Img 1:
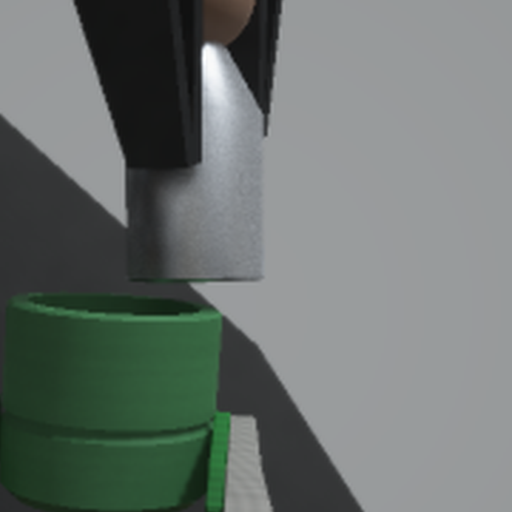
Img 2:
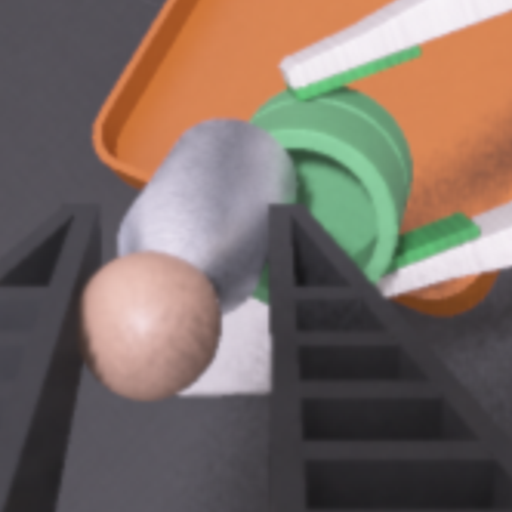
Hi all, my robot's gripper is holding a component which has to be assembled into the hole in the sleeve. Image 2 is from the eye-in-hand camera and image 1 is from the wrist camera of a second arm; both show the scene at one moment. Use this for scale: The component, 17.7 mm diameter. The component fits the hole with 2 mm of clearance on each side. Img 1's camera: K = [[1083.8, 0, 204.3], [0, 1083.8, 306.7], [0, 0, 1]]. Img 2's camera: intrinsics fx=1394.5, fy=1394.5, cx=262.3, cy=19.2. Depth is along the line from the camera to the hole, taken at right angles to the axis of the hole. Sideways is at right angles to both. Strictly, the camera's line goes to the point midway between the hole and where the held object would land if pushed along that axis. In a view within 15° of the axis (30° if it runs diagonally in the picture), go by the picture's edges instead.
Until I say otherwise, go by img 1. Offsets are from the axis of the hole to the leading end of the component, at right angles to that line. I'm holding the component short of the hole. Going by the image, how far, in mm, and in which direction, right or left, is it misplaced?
10 mm, right

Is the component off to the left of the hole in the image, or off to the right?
It's off to the right.

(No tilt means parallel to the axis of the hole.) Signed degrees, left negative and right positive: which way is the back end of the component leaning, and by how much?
-4°

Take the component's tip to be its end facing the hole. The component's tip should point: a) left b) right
a

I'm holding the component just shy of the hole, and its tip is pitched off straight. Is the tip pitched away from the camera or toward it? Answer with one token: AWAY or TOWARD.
TOWARD

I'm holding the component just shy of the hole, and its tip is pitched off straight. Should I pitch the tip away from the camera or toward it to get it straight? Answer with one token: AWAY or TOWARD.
AWAY

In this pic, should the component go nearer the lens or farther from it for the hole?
Nearer
